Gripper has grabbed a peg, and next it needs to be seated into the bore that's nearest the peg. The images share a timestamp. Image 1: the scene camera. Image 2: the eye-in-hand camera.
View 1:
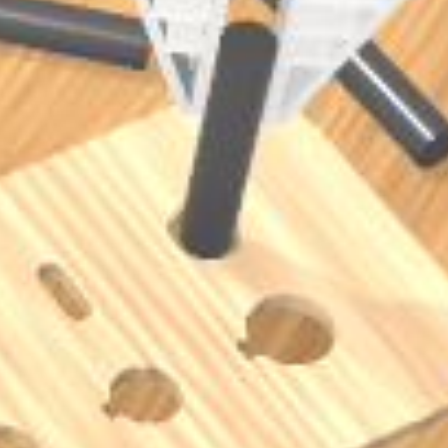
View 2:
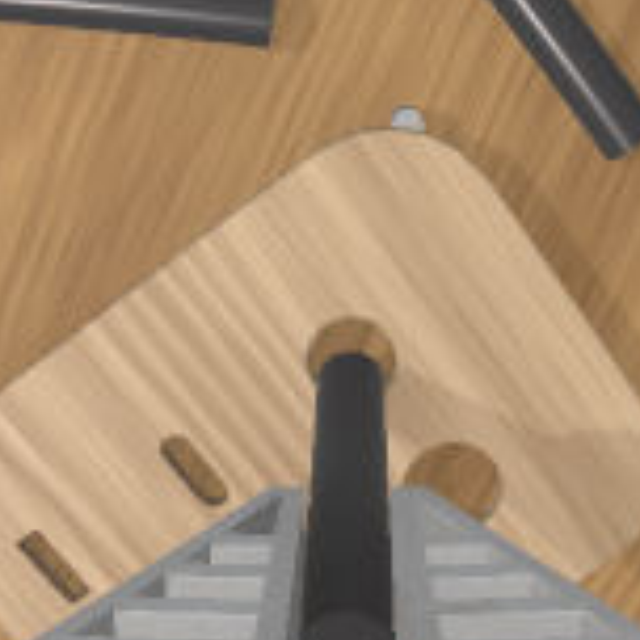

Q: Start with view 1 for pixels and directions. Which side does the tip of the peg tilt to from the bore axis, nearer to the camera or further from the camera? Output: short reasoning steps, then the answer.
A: If it were straight, the peg would be seen about 41° from end-on
It's seen about 32° from end-on
Its back end leans 41 - 32 = 9° nearer to the camera, so its tip points further from the camera
So: further

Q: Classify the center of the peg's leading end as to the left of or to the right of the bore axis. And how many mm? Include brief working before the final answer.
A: Tip at [206, 235], bore at [207, 229]
Gap along the axis ≈ 1.4 mm
Pushed straight in, it lands at [205, 240]
Its miss has a component of 0.0 px to the left
Scale that way ≈ 5.04 px/mm
Offset = 0.0 / 5.04 = 0.0 mm
So: 0.0 mm

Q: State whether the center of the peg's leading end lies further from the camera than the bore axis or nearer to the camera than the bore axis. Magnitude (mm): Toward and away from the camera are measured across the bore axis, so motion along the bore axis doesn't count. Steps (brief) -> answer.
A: View 1: tip at [206, 235], bore at [207, 229]
View 2: tip at [350, 380], bore at [352, 361]
Let g be the gap along the axis, d the offset away from view 1's camera, and s the offset to the right in view 1
s ≈ 0.0 mm
In view 1 it looks -1.3 mm out along the axis: 0.66 g + 0.75 d = -1.3
In view 2 it looks 3.2 mm out along the axis: 0.3 g - 0.95 d + 0.12 s = 3.2
Solving: g = 1.4 mm, d = -2.9 mm
So: nearer, 2.9 mm
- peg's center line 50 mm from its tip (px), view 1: [236, 95]
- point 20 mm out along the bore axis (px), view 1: [220, 163]
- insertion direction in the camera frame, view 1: [-0.02, 0.60, 0.80]
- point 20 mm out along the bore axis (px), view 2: [353, 402]
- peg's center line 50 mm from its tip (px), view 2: [348, 562]
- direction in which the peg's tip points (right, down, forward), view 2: [0.01, -0.38, 0.93]
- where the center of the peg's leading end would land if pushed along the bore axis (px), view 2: [350, 377]

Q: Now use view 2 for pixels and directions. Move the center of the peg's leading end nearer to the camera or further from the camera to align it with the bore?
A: nearer

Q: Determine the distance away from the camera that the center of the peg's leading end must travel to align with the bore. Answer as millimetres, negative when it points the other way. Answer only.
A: -2.9
